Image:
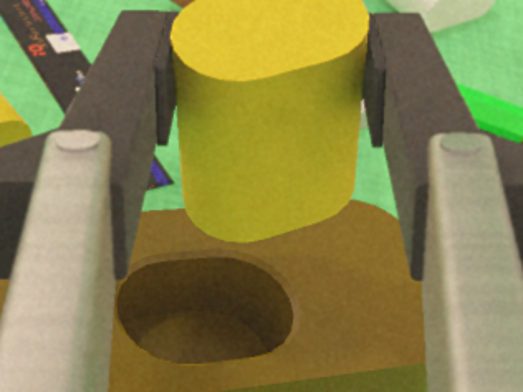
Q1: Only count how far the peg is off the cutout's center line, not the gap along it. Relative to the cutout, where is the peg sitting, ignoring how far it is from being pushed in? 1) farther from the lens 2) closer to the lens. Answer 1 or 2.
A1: 1
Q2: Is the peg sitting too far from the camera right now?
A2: Yes
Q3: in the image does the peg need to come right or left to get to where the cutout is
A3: left
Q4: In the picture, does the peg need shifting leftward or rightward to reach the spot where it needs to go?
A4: It needs shifting leftward.
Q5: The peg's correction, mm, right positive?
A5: -3.0 mm
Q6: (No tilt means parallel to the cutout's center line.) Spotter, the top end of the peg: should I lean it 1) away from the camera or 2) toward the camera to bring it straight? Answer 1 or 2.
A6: 1
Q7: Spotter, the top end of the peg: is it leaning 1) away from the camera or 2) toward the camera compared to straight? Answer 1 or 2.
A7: 2
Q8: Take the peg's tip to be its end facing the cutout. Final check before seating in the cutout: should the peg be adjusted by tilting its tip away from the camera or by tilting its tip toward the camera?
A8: It should be adjusted by tilting its tip 10° toward the camera.
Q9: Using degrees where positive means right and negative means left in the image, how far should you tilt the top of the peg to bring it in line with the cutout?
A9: 13°
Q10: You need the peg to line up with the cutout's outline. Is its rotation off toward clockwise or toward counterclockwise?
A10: It's off toward counterclockwise.
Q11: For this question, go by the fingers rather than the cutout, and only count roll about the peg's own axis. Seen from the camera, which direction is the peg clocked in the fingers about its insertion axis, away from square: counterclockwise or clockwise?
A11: counterclockwise
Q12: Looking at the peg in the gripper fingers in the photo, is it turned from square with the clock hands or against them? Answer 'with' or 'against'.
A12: against
